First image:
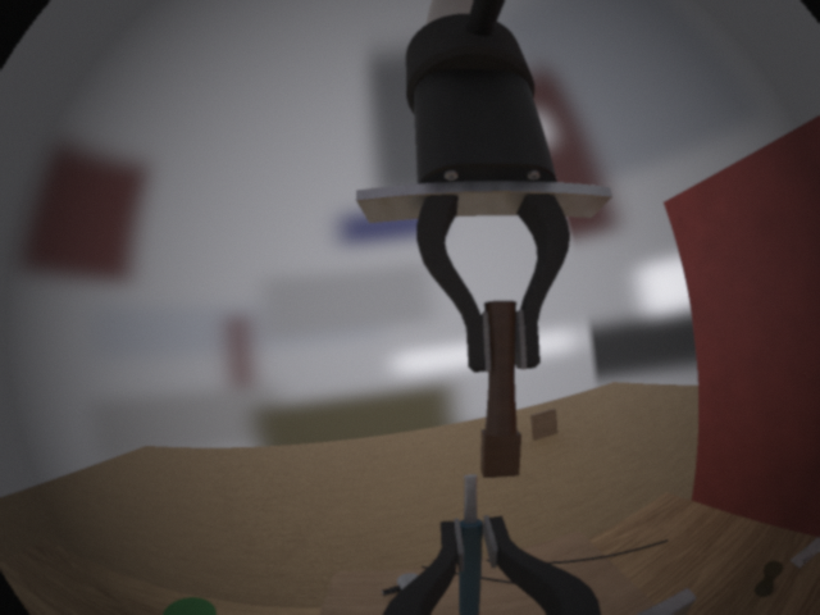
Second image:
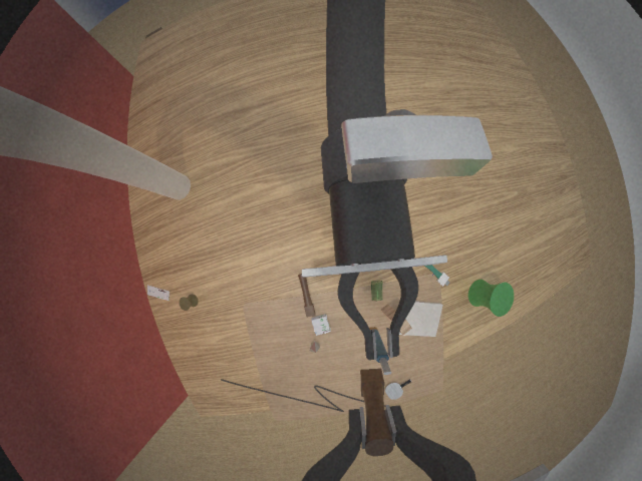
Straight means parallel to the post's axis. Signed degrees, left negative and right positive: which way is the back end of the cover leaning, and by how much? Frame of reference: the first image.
+2.2°

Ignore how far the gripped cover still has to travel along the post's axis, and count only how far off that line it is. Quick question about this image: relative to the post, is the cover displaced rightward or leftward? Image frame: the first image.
It's displaced rightward.
